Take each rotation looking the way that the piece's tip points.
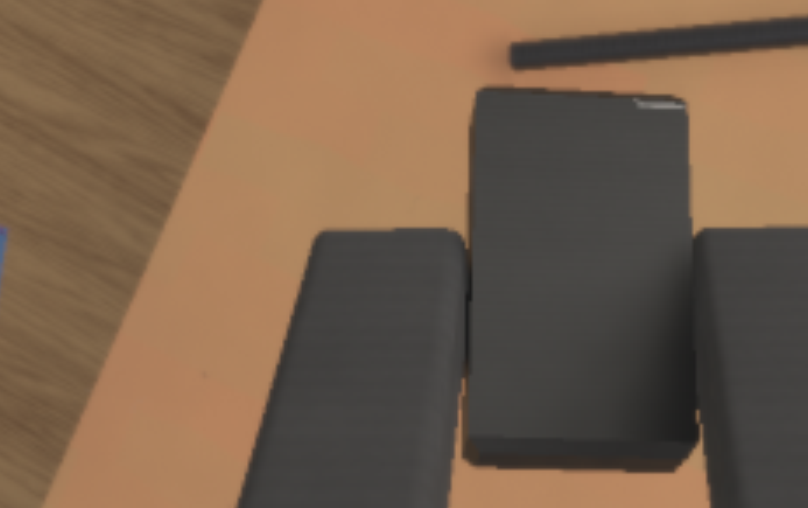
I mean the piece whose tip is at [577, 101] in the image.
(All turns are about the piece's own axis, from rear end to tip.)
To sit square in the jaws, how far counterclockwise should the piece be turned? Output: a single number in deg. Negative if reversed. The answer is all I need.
8

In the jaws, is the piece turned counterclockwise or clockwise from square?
Clockwise
